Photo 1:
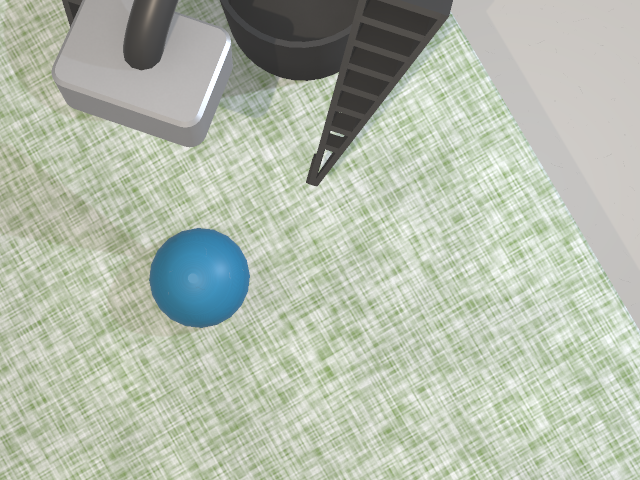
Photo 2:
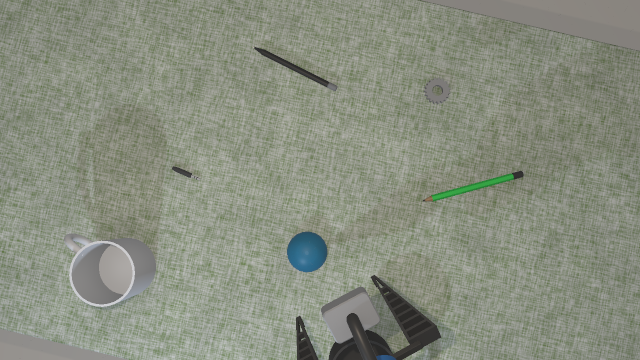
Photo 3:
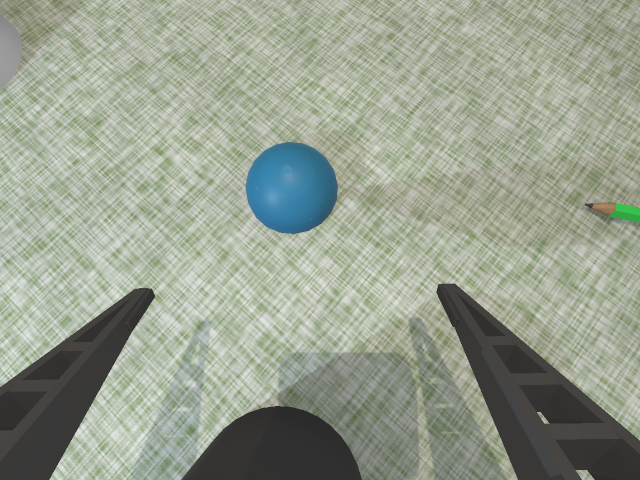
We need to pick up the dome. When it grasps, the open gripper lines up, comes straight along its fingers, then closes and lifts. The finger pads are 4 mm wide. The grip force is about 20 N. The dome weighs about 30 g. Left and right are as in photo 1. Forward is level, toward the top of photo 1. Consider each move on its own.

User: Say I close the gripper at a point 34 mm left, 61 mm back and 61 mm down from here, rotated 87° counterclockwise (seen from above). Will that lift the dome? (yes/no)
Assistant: no

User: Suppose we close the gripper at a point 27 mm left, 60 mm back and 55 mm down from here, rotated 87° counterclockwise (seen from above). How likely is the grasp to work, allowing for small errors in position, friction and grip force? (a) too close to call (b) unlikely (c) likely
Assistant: b

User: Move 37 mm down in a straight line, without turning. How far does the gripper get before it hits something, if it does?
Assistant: All the way
